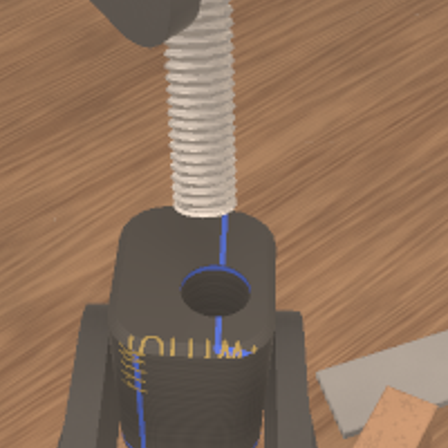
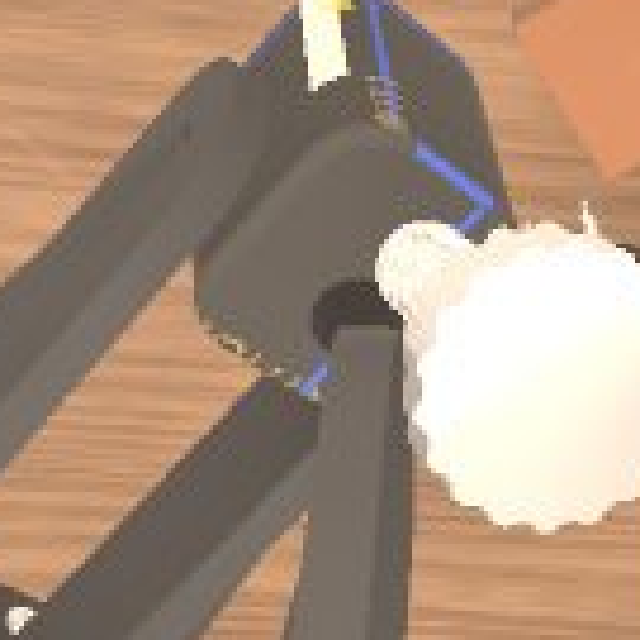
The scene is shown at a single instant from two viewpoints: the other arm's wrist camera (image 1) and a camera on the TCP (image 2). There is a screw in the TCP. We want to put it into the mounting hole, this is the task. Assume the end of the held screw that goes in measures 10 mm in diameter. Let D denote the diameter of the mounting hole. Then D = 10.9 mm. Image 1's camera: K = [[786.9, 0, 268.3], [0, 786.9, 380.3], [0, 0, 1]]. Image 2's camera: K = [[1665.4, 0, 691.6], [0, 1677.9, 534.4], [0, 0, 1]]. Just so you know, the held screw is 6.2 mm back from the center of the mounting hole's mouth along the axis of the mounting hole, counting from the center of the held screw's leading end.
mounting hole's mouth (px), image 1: (215, 290)
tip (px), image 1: (205, 206)
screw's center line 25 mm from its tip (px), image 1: (198, 33)
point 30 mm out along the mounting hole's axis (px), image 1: (222, 124)
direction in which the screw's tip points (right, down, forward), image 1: [-0.01, 0.83, 0.56]
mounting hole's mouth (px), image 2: (362, 322)
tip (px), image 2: (423, 268)
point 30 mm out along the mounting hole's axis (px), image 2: (388, 506)
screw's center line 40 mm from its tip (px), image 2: (560, 390)
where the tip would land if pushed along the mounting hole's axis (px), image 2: (416, 235)
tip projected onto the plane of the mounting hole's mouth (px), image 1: (204, 235)
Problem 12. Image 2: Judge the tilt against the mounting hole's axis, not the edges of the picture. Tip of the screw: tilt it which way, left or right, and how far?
12° to the right
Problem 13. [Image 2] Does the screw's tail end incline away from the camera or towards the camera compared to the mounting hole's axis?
towards
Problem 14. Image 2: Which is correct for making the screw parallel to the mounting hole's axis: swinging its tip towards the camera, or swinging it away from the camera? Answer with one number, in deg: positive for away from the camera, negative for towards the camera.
-17
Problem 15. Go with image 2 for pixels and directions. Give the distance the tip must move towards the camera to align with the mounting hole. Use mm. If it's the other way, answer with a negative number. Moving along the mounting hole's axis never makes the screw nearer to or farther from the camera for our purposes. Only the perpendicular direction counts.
-9.5
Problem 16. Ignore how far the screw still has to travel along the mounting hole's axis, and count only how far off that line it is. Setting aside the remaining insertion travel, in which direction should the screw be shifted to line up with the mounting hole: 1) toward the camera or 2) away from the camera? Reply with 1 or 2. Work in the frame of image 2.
2
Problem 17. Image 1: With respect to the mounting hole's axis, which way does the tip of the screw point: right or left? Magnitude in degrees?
right, 3°
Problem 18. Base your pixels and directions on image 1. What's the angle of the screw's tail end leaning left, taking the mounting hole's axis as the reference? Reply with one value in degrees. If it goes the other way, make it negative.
3
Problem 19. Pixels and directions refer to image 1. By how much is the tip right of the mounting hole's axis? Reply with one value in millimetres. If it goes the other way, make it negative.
-2.0
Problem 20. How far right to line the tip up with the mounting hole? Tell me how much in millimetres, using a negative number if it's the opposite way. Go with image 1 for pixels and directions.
2.0
